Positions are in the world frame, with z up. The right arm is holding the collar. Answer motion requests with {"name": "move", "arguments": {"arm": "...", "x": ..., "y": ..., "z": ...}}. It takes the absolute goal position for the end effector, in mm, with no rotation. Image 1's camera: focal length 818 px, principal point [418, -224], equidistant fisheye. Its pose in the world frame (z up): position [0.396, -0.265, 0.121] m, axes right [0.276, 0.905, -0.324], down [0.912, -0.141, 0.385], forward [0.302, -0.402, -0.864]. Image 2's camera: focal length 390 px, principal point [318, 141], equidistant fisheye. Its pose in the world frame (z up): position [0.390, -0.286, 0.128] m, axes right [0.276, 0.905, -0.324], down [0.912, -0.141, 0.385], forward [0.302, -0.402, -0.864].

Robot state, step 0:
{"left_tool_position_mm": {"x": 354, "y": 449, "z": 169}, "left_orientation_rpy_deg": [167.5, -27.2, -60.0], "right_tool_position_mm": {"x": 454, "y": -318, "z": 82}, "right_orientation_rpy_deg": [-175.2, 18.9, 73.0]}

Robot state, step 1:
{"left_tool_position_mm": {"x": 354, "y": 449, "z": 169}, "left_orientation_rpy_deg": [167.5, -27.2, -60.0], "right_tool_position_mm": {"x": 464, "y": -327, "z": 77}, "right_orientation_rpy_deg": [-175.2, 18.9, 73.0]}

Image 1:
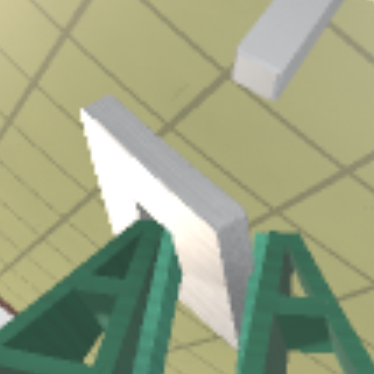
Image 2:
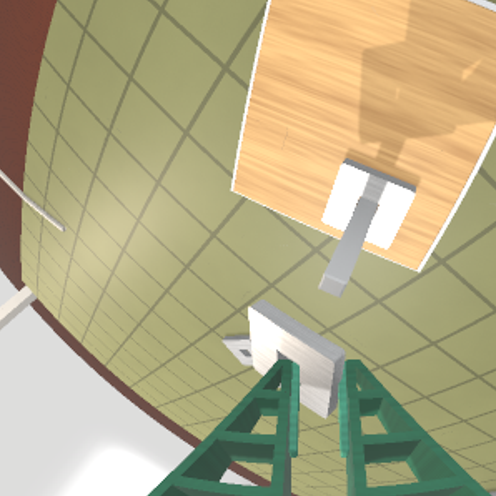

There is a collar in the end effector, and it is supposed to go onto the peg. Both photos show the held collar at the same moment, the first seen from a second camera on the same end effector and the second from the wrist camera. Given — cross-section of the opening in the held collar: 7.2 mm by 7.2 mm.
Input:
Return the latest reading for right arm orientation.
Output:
[-175.2, 18.9, 73.0]
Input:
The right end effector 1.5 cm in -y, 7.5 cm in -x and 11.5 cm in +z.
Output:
{"name": "move", "arguments": {"arm": "right", "x": 389, "y": -342, "z": 192}}
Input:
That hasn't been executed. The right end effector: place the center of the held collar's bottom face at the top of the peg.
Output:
{"name": "move", "arguments": {"arm": "right", "x": 454, "y": -321, "z": 61}}
